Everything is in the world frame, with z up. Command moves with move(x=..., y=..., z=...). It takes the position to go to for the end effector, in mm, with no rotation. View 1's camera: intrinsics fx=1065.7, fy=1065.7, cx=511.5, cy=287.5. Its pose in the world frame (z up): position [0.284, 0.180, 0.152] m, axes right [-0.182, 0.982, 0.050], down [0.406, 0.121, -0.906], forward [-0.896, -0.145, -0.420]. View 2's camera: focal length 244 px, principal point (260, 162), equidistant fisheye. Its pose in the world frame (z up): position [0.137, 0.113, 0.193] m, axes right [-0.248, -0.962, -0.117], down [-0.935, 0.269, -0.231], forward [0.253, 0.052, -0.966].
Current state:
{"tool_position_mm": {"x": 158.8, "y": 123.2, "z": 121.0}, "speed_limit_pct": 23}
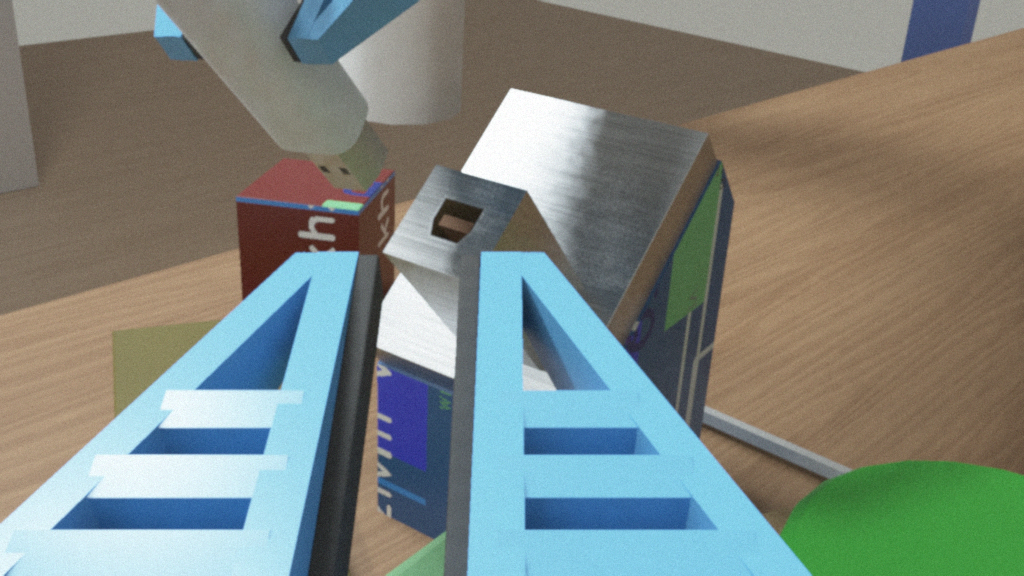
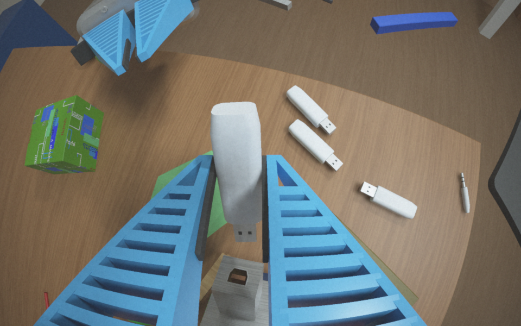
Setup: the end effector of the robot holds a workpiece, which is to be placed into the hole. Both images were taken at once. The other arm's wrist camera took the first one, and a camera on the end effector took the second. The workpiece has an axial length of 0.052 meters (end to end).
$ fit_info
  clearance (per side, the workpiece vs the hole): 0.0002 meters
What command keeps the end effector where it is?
move(x=158.8, y=123.2, z=121.0)
